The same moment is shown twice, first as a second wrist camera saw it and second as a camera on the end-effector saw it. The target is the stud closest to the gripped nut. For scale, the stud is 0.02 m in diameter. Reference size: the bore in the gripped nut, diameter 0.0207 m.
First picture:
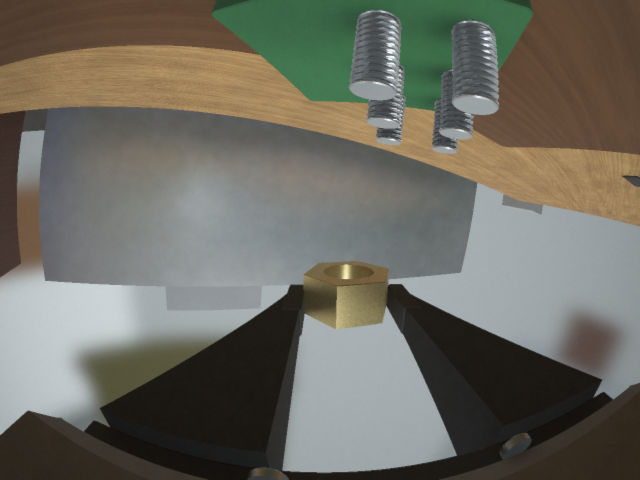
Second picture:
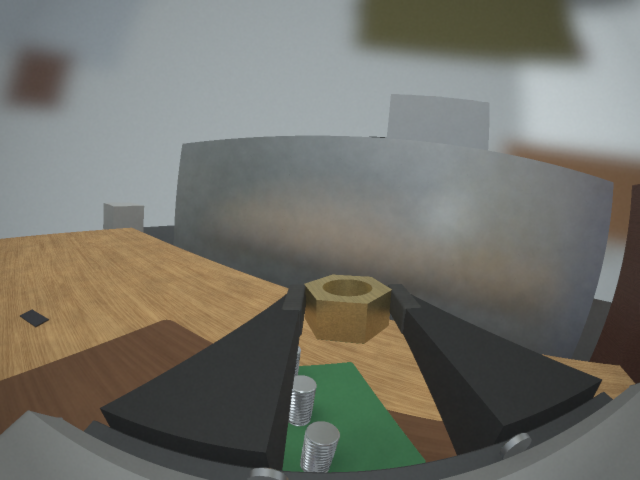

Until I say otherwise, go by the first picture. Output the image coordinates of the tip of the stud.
(372,92)
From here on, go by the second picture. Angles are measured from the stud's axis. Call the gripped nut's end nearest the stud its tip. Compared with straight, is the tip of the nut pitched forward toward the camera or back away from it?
The tip is pitched back away from the camera.
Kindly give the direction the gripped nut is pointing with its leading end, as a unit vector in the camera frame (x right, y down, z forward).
[0.00, 0.99, 0.17]
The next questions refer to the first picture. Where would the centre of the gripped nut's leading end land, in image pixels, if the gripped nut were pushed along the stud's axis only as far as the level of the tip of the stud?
(372,92)
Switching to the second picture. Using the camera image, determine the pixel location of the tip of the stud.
(322,432)
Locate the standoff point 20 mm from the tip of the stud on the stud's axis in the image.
(328,409)
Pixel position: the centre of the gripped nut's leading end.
(346,323)
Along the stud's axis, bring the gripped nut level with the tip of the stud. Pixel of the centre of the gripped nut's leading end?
(322,432)
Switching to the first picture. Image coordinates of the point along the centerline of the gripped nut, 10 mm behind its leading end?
(347,294)
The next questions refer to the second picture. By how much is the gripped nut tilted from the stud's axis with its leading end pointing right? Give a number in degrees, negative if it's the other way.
7
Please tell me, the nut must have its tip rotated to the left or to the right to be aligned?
To the left.
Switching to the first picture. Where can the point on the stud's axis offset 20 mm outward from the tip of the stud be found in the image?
(367,138)
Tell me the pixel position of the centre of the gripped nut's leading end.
(348,271)
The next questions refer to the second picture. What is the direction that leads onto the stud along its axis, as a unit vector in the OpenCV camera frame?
[-0.13, 0.98, 0.16]
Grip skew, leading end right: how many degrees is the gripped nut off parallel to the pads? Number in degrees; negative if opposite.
0
